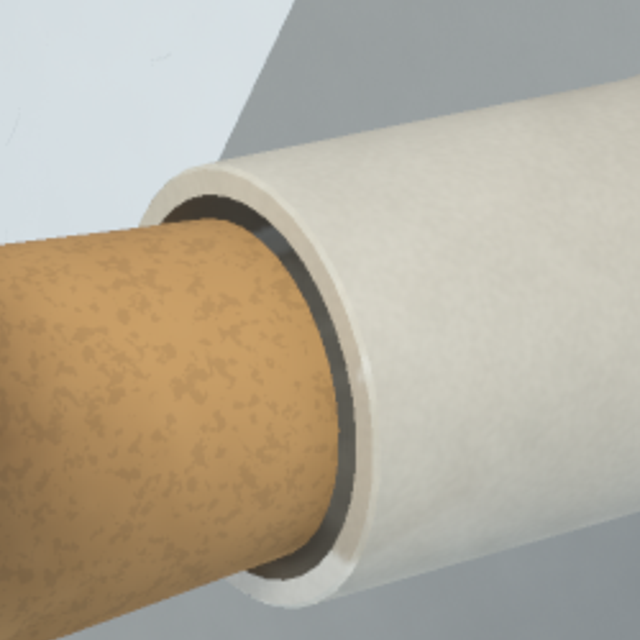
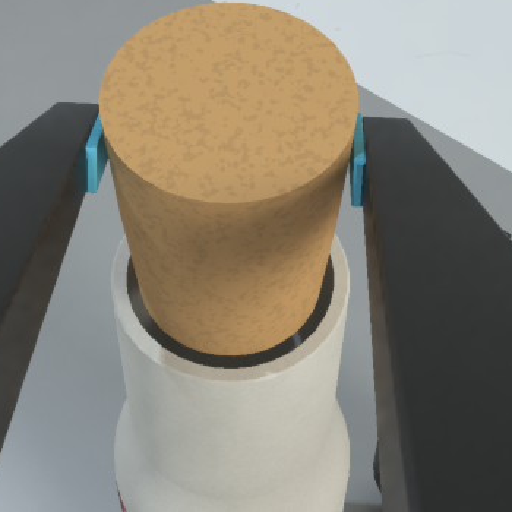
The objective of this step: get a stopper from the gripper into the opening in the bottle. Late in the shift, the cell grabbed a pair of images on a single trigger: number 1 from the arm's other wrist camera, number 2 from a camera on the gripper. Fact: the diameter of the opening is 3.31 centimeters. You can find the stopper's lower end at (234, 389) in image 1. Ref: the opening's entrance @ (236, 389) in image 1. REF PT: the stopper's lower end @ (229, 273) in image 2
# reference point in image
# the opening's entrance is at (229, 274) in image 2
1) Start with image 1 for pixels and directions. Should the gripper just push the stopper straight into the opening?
Yes. It's lined up and straight, so slide it straight in.
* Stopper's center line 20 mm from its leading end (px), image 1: (24, 440)
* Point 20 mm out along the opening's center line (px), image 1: (26, 439)
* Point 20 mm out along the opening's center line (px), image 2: (229, 203)
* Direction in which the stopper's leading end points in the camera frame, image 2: [0.03, 0.62, 0.78]
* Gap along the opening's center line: 0.2 mm
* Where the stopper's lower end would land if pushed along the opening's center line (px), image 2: (229, 274)
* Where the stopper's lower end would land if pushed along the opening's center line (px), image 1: (236, 388)
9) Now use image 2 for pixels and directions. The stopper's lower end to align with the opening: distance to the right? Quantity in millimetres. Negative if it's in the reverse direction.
0.0
